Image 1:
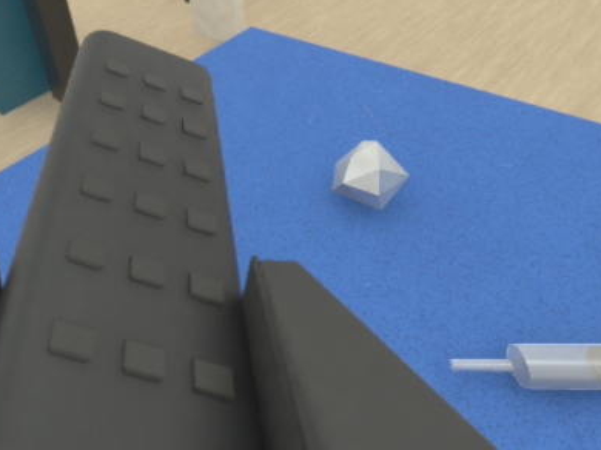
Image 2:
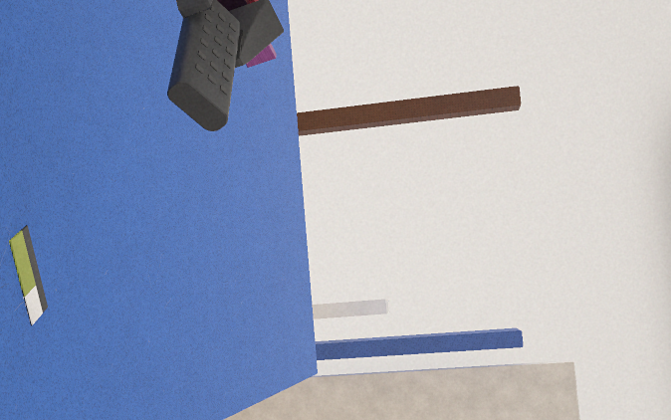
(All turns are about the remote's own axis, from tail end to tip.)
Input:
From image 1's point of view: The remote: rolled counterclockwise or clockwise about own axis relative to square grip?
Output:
Clockwise

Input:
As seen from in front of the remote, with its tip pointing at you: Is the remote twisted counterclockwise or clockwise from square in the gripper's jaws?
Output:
Counterclockwise
